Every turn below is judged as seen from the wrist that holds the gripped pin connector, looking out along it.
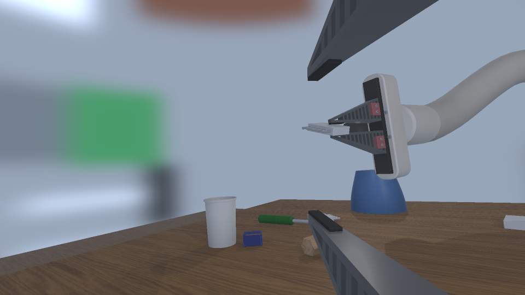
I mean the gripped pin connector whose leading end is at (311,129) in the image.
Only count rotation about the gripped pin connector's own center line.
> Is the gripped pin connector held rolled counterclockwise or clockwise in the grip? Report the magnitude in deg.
18° counterclockwise
